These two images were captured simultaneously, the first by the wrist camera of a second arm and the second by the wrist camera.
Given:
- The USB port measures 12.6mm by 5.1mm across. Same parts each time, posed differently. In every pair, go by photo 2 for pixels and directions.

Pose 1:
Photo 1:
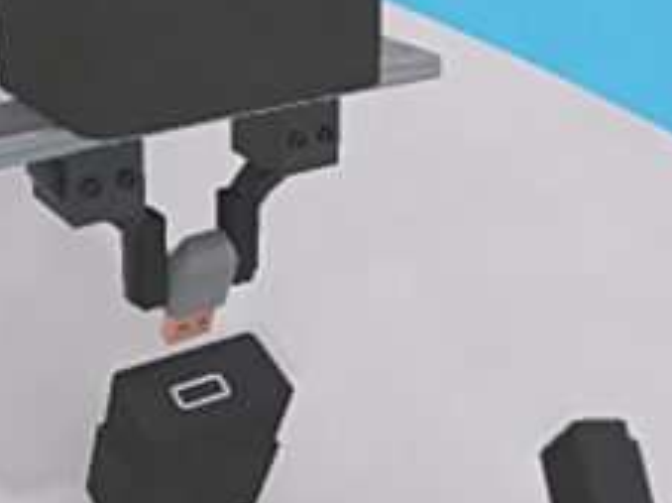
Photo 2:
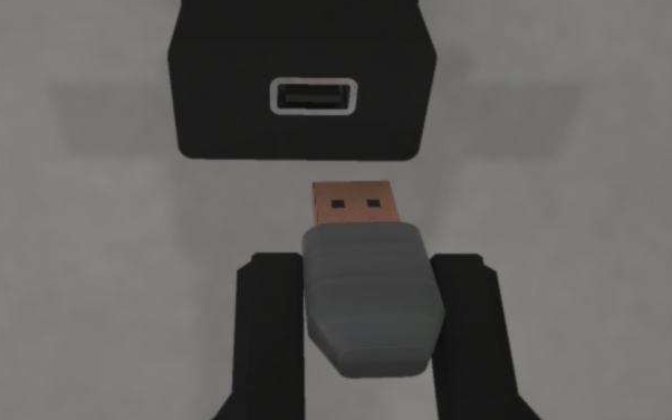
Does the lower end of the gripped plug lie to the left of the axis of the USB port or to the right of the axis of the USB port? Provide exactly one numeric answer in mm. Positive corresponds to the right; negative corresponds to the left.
4.5
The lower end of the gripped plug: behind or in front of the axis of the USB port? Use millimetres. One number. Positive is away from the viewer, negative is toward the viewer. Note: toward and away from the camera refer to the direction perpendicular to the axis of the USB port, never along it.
6.2
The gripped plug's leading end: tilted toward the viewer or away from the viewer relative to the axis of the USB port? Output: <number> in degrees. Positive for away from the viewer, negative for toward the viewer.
2
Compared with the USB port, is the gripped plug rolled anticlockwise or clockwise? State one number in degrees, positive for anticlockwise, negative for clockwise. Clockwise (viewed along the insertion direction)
0
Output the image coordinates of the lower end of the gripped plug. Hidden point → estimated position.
x=350, y=191

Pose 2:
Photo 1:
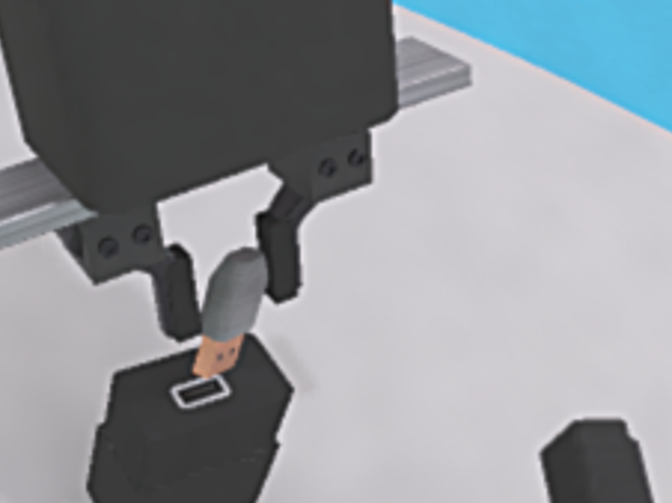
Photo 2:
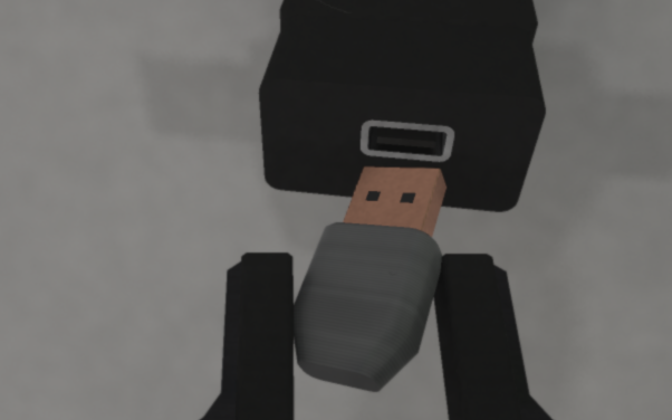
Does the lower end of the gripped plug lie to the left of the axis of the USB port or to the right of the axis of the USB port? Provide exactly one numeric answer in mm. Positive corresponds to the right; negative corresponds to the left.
0.1
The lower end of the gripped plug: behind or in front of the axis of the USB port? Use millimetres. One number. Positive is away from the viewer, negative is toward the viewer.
-2.3
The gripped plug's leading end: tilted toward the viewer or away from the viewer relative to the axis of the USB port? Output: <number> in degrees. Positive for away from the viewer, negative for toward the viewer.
-12
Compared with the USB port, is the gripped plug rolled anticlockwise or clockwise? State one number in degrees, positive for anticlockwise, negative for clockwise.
19
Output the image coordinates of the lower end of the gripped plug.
x=404, y=176
